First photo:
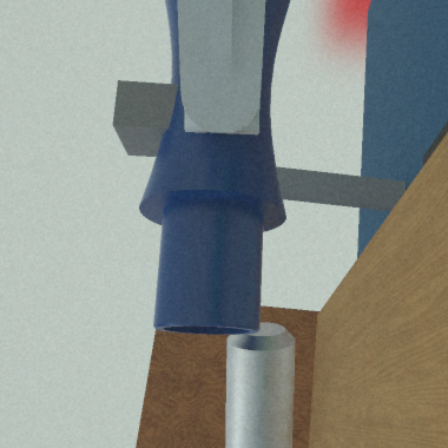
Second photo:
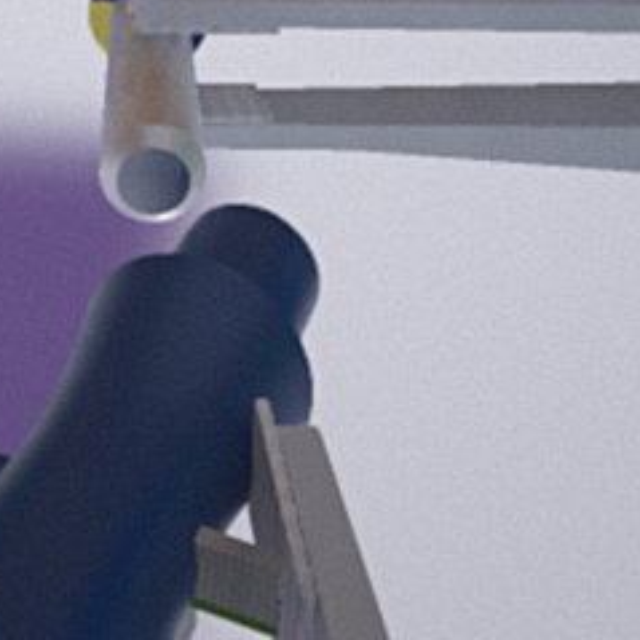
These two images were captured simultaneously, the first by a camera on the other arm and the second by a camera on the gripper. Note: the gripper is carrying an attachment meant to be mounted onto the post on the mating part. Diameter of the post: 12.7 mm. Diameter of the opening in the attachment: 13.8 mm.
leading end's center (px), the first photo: (207, 330)
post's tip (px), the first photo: (261, 328)
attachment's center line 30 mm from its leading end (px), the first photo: (217, 157)
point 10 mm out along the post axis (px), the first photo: (262, 275)
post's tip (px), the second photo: (153, 181)
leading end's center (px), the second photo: (249, 270)
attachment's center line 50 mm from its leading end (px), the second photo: (57, 599)
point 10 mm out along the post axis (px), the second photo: (154, 228)
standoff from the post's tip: 3 mm
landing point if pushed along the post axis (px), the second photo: (247, 254)
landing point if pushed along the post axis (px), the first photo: (207, 349)

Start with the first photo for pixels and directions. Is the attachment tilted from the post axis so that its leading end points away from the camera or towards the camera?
towards

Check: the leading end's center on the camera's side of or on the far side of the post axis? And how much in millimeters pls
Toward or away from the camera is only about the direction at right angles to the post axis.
camera's side, 11 mm

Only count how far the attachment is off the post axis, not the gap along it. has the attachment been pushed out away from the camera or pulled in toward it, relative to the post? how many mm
pulled in toward the camera, 11 mm

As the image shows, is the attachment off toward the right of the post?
No

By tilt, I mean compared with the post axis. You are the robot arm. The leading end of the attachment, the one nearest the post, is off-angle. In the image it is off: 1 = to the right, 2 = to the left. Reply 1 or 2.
2

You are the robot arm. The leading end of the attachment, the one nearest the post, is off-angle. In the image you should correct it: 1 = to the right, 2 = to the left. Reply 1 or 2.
1

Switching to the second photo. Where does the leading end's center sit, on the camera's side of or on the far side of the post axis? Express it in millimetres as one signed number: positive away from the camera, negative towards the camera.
11

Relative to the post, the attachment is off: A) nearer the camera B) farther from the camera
B
